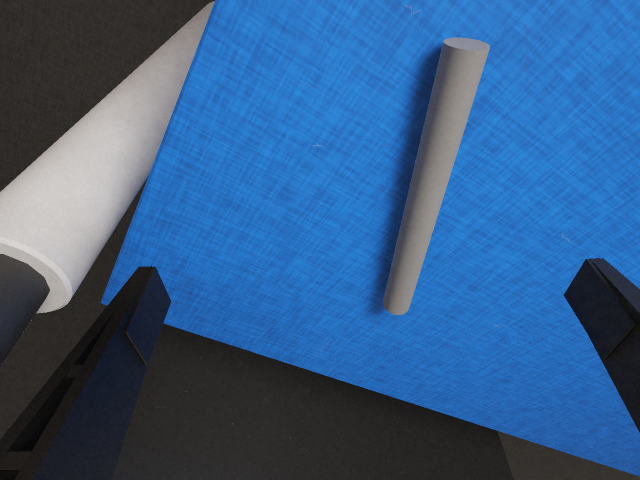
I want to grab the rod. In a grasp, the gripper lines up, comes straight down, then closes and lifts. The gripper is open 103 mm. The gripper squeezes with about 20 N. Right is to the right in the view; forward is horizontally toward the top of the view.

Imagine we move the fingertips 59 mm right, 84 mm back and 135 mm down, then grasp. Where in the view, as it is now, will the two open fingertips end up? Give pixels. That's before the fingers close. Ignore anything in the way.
[349, 216] and [505, 213]

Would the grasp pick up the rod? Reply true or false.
false
